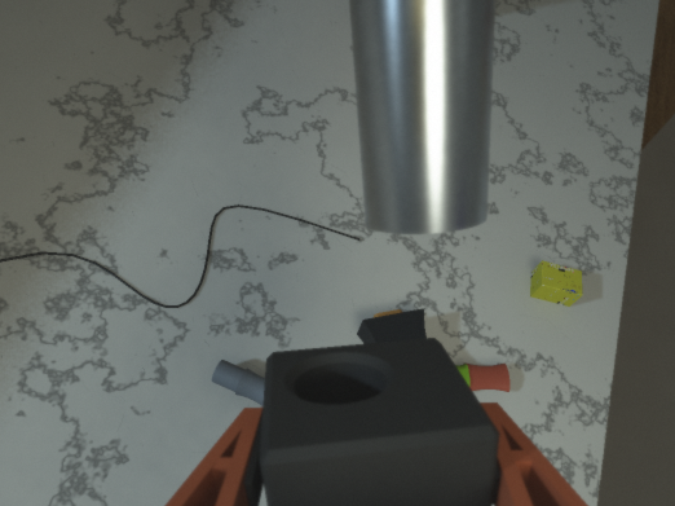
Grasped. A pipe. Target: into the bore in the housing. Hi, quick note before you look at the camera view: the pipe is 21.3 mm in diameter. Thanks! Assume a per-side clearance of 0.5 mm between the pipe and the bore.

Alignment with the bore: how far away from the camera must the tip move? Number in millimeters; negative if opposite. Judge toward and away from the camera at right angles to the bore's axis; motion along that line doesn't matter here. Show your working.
Tip at (425,219), bore at (339,375)
Gap along the axis ≈ 38.3 mm
Pushed straight in, it lands at (422,405)
Its miss has a component of 32.1 px towards the camera
Scale that way ≈ 2.18 px/mm
Offset = 32.1 / 2.18 = 14.7 mm
Answer: 14.7

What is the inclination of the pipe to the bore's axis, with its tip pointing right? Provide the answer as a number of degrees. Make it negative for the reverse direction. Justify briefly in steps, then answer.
Tip at (425,219)
20 mm back along its center line: (423,89)
If it were straight, that would be at (428,89)
The difference has a component of 4.8 px left
At about 6.34 px/mm, that's 4.8 / 6.34 = 0.8 mm
Its rear end leans asin(0.8 / 20) = 2° that way, so its tip points right
Answer: 2

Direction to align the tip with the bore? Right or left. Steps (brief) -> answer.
Tip at (425,219), bore at (339,375)
Gap along the axis ≈ 38.3 mm
Pushed straight in, it lands at (422,405)
Its miss has a component of 81.4 px right
Scale that way ≈ 4.44 px/mm
Offset = 81.4 / 4.44 = 18.3 mm
Answer: Left

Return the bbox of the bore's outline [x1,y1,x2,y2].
[292, 355, 386, 399]

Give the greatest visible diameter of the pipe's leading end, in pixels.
121

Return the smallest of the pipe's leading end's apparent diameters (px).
25

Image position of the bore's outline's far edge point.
(341,355)

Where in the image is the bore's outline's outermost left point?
(292,377)

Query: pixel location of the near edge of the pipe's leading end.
(431,233)

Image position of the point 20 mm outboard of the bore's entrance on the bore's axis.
(333,295)

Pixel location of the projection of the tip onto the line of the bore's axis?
(327,207)

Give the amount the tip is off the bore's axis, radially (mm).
23.5
